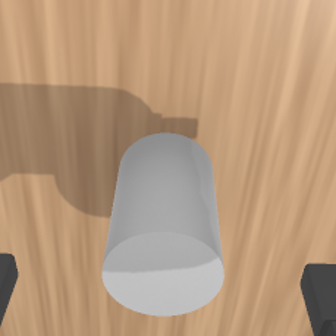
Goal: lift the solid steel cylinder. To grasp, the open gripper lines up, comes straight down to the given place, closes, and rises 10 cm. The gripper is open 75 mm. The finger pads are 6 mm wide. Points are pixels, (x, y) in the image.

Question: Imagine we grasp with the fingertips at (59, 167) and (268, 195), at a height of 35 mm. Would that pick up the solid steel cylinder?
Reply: No
